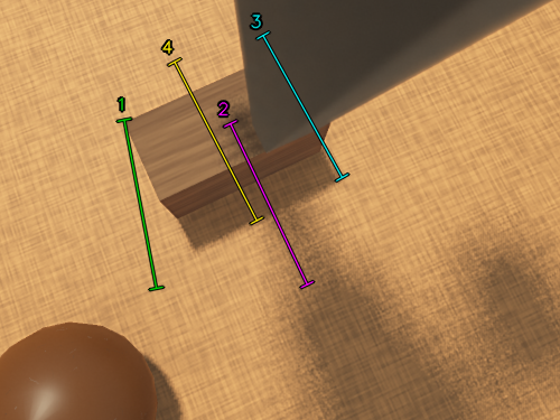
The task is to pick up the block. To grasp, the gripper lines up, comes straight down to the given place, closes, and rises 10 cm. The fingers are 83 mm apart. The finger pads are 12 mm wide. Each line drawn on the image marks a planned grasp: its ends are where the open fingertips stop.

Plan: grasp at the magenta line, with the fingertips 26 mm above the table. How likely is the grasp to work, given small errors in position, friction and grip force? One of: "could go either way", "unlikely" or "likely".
unlikely
